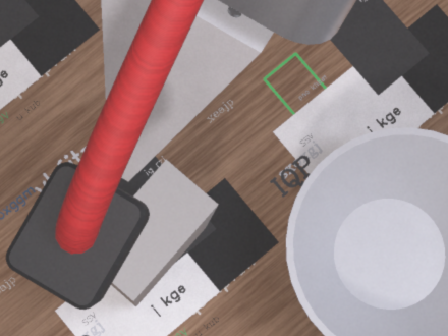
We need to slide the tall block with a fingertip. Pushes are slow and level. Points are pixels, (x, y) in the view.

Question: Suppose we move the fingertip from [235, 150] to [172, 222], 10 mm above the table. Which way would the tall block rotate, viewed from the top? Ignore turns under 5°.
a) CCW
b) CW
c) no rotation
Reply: c
